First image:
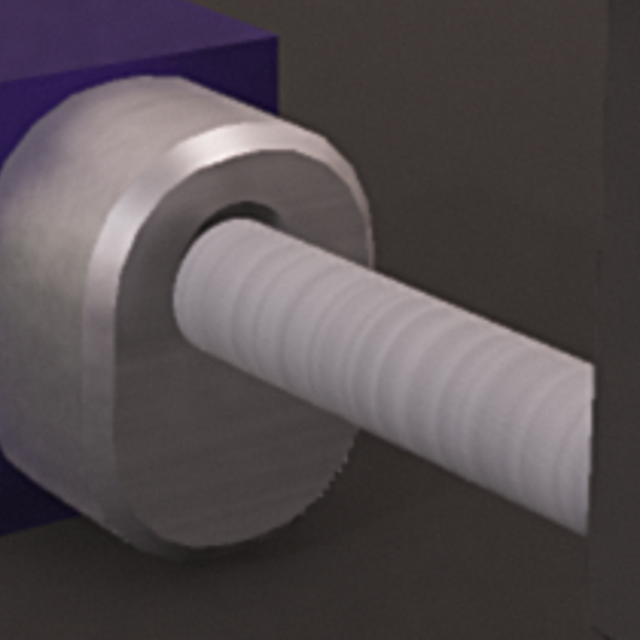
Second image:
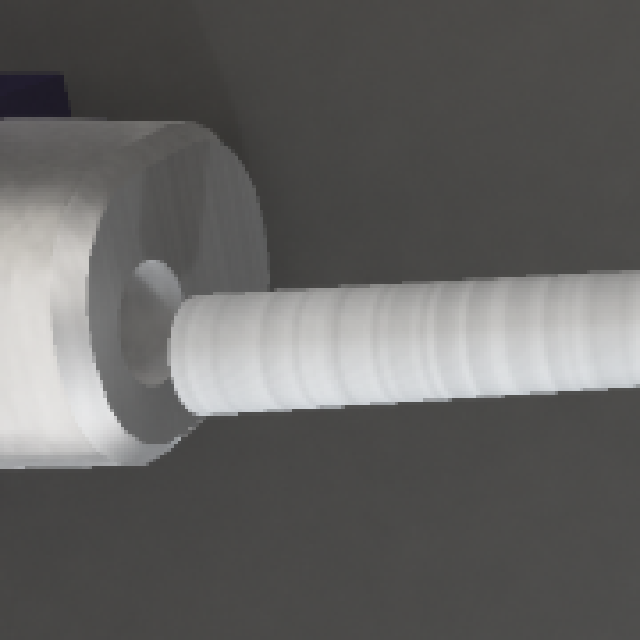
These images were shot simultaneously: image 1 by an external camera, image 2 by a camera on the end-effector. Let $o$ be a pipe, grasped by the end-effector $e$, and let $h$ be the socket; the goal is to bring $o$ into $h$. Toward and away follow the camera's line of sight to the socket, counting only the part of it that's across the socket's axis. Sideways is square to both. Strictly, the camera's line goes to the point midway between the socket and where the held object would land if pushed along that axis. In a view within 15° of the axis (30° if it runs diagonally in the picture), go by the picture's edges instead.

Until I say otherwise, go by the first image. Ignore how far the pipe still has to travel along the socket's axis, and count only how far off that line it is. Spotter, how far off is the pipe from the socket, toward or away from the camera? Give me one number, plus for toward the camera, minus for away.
+2.6 mm
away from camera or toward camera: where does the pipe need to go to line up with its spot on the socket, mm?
away from camera, 2.6 mm
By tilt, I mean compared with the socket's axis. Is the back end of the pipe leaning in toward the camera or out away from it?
away
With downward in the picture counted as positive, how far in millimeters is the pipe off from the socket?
+1.4 mm
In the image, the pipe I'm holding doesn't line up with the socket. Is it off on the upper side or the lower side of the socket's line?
lower
